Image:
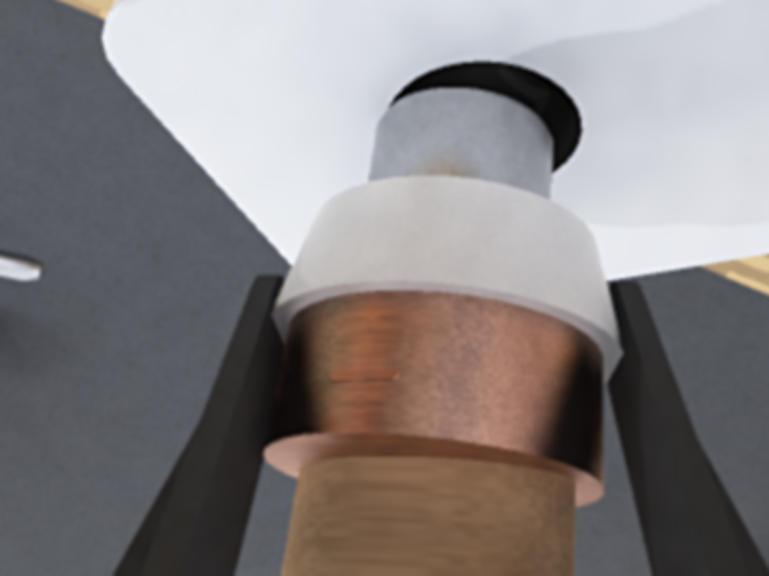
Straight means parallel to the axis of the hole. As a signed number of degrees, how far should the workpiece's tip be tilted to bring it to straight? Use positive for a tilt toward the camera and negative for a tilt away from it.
-9.8°

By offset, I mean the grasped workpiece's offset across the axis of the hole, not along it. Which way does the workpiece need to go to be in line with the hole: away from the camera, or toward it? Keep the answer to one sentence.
It needs to go away from the camera.

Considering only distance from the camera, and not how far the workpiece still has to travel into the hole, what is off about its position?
It is too close to the camera

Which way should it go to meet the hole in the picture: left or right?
Right

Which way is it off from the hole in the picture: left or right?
Left

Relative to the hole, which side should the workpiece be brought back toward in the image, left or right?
Right

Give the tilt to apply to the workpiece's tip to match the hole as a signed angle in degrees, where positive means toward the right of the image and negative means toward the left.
-3.0°

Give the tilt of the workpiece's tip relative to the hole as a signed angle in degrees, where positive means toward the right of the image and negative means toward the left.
+3.0°

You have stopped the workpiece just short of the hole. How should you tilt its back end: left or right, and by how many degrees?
Right, 3.0°
